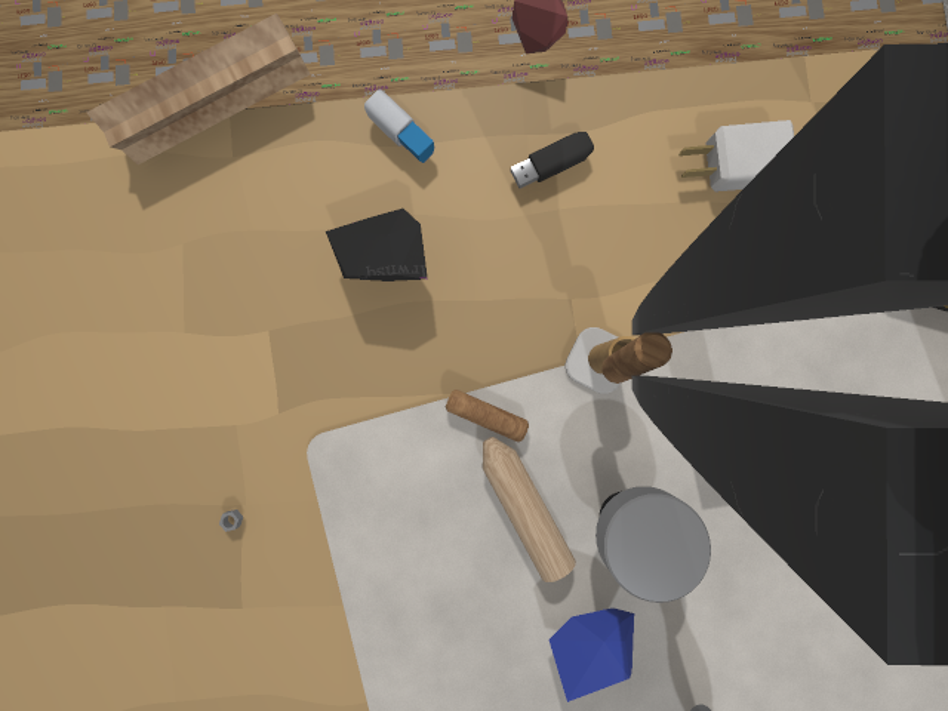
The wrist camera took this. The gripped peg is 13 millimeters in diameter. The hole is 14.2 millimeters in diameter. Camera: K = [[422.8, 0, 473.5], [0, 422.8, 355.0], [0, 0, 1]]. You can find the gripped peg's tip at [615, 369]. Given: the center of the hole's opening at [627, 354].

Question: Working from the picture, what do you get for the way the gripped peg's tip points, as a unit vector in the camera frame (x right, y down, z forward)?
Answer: [0.02, 0.19, 0.98]

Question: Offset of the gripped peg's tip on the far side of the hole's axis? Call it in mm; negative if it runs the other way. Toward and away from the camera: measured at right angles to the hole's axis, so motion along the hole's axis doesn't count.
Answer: -8.0

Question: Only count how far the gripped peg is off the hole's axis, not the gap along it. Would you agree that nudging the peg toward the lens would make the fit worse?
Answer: Yes

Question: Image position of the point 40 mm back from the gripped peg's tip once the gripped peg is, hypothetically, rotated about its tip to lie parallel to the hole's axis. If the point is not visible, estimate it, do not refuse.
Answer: [650, 365]

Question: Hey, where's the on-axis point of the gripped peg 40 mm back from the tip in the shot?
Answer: [649, 351]

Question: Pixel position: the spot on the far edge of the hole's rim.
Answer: [642, 351]

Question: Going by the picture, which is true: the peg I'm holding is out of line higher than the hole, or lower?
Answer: lower

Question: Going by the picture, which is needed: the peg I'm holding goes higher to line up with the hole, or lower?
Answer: higher

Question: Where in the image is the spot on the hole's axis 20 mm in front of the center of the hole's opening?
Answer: [643, 350]

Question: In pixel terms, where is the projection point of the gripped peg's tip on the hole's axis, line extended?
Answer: [630, 353]

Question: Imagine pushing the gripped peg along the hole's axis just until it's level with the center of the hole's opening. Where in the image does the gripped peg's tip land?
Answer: [612, 369]

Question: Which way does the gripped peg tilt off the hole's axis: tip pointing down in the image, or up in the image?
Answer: down

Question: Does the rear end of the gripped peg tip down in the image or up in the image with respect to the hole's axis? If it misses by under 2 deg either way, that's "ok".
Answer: up
